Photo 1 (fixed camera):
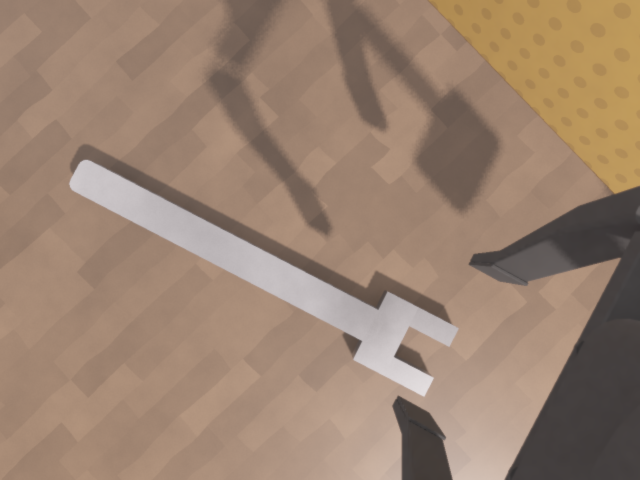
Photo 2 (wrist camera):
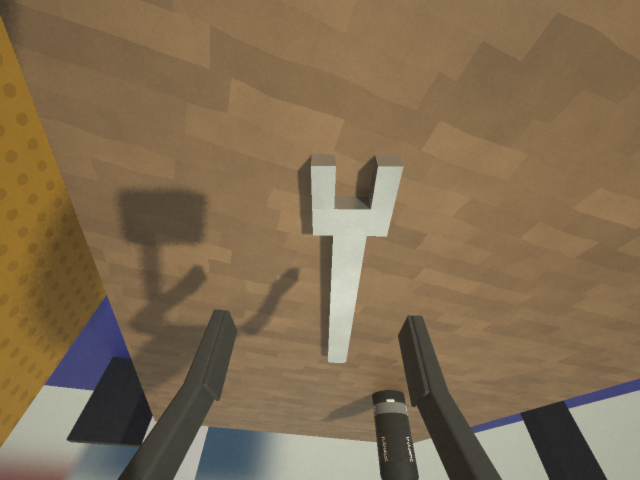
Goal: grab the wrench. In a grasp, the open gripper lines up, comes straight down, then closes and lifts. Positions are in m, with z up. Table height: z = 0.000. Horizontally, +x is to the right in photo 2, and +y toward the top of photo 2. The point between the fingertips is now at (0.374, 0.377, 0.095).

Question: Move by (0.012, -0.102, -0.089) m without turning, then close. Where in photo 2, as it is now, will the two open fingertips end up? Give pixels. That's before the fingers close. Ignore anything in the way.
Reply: (294, 288) and (373, 290)

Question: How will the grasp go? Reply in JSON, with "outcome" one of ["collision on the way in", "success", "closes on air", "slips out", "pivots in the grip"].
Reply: {"outcome": "success"}

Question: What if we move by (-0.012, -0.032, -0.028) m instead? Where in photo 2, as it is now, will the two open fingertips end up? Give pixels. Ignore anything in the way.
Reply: (238, 303) and (361, 307)

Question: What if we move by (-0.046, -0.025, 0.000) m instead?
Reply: (155, 343) and (301, 347)
